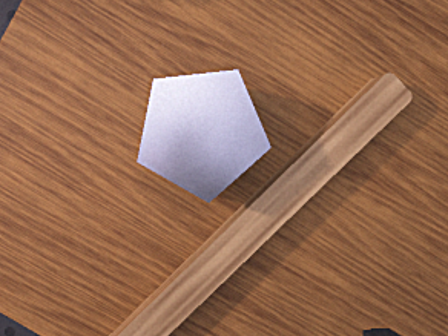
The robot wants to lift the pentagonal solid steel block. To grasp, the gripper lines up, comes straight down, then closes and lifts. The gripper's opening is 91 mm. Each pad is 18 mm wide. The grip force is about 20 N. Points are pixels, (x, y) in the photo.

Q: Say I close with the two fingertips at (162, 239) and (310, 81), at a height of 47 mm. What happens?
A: The fingers miss it, and close on air.
